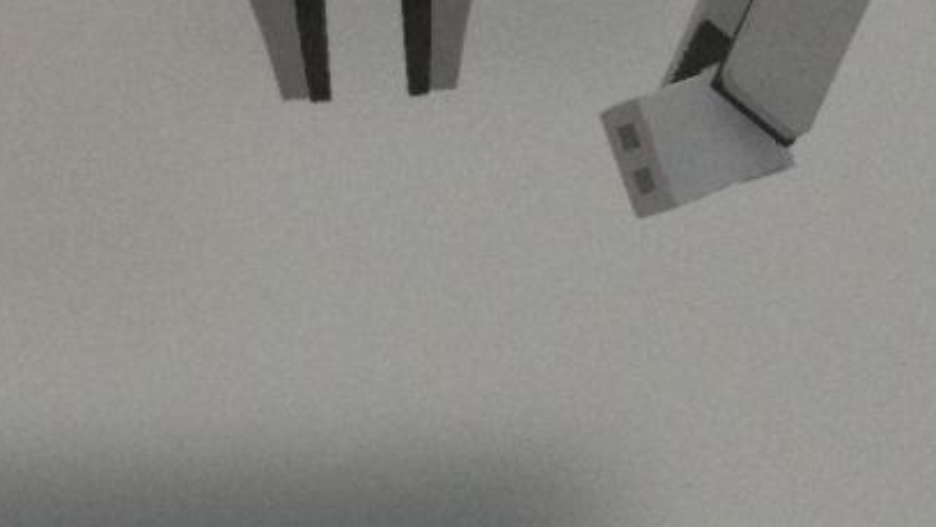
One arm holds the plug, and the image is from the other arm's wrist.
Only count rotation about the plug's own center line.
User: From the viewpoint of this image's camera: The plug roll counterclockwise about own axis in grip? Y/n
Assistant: No

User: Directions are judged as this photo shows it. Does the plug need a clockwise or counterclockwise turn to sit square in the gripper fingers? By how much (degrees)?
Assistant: Counterclockwise, 8°
